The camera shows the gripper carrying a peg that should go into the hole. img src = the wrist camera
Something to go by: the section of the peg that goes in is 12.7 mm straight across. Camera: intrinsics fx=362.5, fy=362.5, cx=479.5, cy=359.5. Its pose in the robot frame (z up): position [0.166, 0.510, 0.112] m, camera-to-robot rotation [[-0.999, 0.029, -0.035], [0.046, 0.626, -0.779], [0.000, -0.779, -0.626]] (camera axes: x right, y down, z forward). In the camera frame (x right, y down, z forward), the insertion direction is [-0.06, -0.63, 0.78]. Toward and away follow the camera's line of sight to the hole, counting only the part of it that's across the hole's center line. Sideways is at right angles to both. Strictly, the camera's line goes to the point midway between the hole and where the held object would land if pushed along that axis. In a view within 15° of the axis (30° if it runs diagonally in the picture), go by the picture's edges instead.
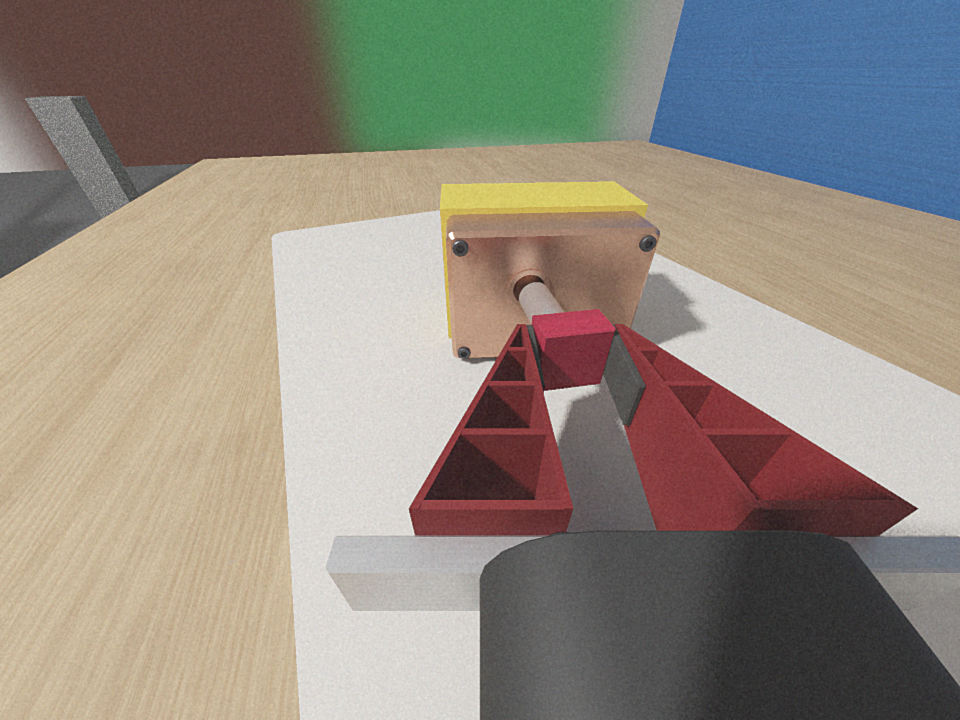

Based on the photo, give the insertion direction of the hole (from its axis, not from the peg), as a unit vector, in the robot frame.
[0.02, -1.00, 0.00]

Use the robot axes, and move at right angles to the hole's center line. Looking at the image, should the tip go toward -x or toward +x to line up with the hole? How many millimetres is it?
1.6 mm +x

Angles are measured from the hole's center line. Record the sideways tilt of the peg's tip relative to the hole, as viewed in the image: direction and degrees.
Left, 6°

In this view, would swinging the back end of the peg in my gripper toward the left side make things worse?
No

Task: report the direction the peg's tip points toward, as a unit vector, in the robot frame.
[0.13, -0.99, -0.01]

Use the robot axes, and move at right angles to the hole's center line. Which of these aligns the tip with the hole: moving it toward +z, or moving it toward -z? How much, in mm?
1.5 mm +z

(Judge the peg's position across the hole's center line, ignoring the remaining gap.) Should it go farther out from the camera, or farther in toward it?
Farther in toward the camera, 2.0 mm.

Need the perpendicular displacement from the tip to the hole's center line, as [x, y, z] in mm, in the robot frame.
[1.6, 0.0, 1.5]

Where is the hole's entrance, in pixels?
(529, 289)

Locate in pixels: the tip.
(534, 296)

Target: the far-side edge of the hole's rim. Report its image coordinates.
(533, 302)

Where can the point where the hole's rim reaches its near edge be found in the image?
(524, 276)

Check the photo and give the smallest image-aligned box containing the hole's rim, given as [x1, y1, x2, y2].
[513, 274, 545, 303]

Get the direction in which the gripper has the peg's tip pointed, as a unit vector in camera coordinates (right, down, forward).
[-0.18, -0.61, 0.77]

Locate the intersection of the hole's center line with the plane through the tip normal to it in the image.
(530, 293)
